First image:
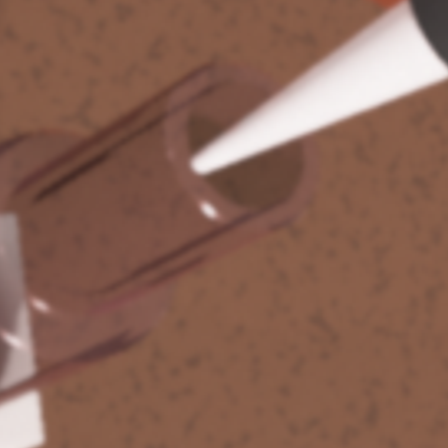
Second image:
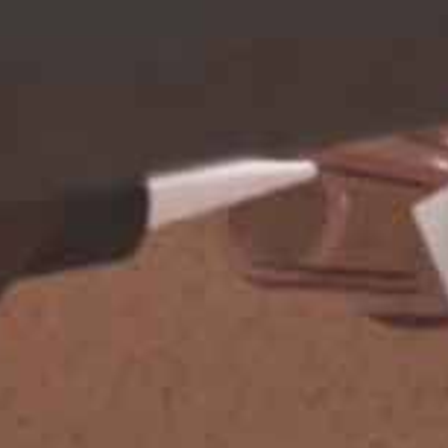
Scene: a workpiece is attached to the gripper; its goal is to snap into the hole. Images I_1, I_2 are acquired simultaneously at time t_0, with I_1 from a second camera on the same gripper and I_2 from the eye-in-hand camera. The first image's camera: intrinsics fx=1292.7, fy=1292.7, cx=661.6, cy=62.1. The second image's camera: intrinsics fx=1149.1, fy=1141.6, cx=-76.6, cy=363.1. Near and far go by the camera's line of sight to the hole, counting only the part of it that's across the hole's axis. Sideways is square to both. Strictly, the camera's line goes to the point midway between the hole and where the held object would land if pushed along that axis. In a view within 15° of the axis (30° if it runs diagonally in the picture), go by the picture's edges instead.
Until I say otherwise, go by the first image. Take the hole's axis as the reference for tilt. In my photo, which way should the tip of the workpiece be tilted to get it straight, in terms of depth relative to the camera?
Away from the camera

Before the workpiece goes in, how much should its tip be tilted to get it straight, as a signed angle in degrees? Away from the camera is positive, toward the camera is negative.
+13°

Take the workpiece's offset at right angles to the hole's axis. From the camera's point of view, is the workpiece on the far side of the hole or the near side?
The near side

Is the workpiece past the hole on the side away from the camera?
No
